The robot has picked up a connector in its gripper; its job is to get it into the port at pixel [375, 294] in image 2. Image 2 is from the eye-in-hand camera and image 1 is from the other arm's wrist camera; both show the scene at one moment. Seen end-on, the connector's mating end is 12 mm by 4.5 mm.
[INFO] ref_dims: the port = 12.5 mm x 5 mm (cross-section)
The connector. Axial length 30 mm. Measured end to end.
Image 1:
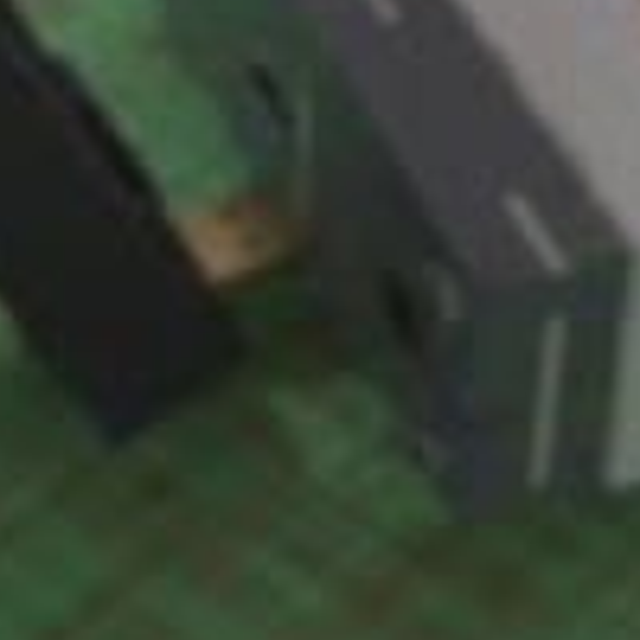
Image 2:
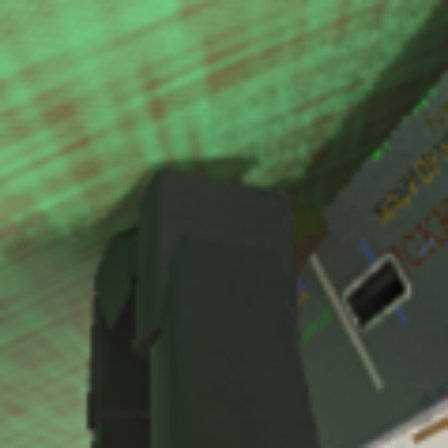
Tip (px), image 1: (289, 227)
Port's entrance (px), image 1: (274, 101)
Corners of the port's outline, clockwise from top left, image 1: (254, 49), (296, 118), (294, 154), (253, 85)
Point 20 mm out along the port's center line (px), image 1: (97, 141)
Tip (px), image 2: (307, 241)
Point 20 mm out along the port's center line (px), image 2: (252, 337)
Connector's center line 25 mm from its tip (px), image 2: (145, 276)
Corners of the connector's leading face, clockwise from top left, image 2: (317, 205), (331, 233), (298, 274), (285, 248)
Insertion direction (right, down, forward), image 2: [0.86, -0.26, 0.45]
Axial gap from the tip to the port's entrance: 0.0006 m
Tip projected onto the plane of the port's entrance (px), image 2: (310, 240)
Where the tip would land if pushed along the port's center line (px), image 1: (294, 226)

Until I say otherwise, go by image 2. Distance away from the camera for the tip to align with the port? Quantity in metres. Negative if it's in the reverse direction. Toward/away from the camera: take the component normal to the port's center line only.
-0.0101

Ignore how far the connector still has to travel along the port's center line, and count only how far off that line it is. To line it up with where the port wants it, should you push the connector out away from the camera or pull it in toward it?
Pull in

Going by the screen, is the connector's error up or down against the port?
The error is up on the screen.

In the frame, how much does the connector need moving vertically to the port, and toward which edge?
9.8 mm, toward the bottom edge

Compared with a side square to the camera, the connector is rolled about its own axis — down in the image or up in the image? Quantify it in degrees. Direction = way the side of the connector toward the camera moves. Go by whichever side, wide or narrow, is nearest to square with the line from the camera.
Up, 24°

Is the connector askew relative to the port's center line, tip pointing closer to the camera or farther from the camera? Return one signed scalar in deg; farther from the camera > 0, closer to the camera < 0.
-4

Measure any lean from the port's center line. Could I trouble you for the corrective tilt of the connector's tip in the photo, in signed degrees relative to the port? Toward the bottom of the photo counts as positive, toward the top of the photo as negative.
-4°

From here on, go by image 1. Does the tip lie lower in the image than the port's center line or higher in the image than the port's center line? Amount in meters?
Lower, 0.0137 m

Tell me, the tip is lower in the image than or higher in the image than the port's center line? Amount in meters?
Lower, 0.0137 m
